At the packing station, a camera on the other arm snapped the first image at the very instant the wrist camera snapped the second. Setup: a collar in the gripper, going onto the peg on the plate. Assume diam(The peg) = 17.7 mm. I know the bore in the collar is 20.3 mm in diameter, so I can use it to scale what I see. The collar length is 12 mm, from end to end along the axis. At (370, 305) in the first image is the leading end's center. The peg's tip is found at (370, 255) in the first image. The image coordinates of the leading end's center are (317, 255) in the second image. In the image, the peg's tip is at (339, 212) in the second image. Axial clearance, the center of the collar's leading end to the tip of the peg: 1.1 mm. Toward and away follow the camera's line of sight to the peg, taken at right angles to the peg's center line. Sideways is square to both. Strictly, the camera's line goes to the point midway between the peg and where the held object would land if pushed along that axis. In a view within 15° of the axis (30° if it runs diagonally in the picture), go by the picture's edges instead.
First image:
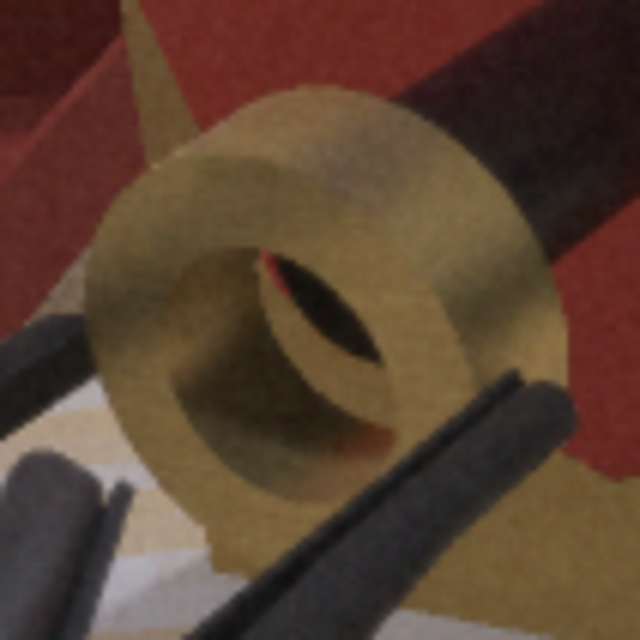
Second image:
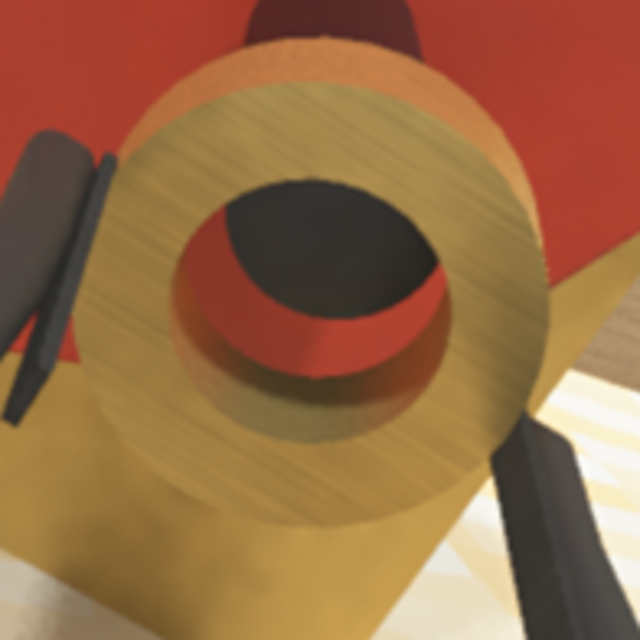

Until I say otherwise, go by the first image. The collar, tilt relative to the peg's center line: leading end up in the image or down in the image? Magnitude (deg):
up, 1°
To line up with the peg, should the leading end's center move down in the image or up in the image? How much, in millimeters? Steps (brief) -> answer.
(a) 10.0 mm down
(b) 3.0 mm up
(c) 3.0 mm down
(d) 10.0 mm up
Leading end at (370, 305), peg at (370, 255)
Gap along the axis ≈ 1.1 mm
Pushed straight on, it lands at (377, 300)
Its miss has a component of 40.7 px down in the image
Scale that way ≈ 13.58 px/mm
Offset = 40.7 / 13.58 = 3.0 mm
So: b
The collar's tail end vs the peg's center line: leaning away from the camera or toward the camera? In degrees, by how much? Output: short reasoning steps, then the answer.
If it were straight, the collar would be seen about 40° from end-on
It's seen about 43° from end-on
Its tail end leans 43 - 40 = 3° away from the camera, so its leading end points toward the camera
So: away, 3°
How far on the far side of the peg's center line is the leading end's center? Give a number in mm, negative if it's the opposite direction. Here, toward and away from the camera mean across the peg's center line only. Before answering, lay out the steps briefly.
The first image: leading end at (370, 305), peg at (370, 255)
The second image: leading end at (317, 255), peg at (339, 212)
Let g be the gap along the axis, d the offset away from the first image's camera, and s the offset downward in the first image
s ≈ 3.0 mm
In the first image it looks 2.1 mm out along the axis: 0.64 g + 0.77 d - 0.01 s = 2.1
In the second image it looks -1.9 mm across the axis (right is positive): -1.0 d = -1.9
Solving: g = 1.0 mm, d = 1.9 mm
So: 1.9
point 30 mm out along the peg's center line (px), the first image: (135, 422)
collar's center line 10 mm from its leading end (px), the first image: (295, 364)
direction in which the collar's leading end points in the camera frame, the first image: [0.53, -0.53, 0.66]
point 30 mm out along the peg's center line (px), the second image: (346, 354)
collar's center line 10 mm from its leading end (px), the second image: (311, 302)
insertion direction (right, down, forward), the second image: [0.00, -0.36, 0.93]
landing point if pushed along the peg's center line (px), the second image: (317, 250)
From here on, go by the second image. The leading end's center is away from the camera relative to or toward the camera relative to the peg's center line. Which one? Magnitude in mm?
away, 3.0 mm
